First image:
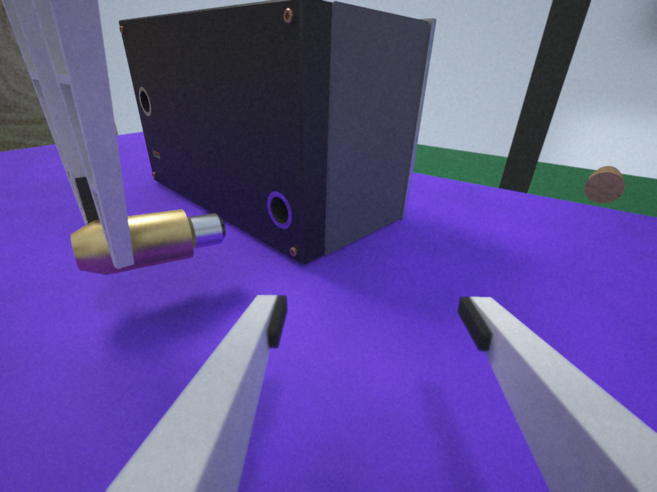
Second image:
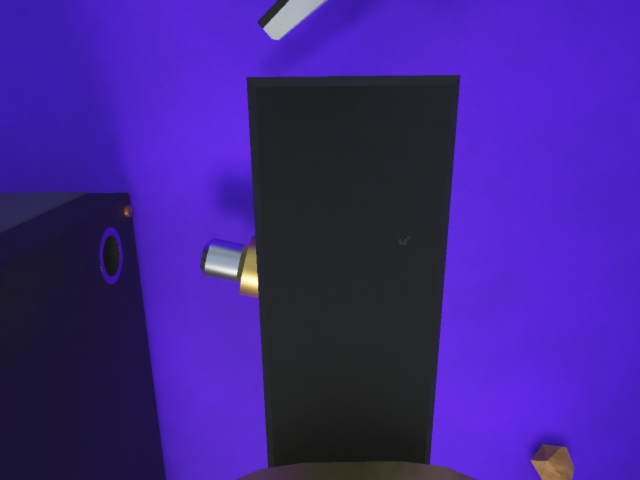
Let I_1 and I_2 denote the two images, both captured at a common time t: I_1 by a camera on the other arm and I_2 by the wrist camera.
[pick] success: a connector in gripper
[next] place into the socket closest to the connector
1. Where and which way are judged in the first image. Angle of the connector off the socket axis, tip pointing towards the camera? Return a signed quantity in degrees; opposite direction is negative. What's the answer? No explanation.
10
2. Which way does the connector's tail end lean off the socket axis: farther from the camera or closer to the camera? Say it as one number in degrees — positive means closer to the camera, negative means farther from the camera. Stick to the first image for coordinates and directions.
-10
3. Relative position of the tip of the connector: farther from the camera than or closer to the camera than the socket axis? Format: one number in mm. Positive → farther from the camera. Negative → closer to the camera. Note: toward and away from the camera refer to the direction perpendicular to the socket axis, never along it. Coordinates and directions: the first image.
1
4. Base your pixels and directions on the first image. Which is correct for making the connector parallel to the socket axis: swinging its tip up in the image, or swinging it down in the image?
Up
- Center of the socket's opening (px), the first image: (279, 210)
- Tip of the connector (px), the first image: (222, 227)
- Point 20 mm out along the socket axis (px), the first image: (242, 222)
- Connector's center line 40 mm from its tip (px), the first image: (109, 246)
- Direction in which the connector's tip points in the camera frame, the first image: [0.83, -0.19, 0.52]
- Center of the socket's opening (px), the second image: (111, 255)
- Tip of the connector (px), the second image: (204, 256)
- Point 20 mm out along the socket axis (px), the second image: (174, 254)
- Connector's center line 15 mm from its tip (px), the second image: (249, 265)
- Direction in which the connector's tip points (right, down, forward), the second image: [-0.98, -0.21, -0.06]
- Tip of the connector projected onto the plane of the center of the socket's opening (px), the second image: (111, 258)
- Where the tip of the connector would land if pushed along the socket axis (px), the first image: (278, 209)
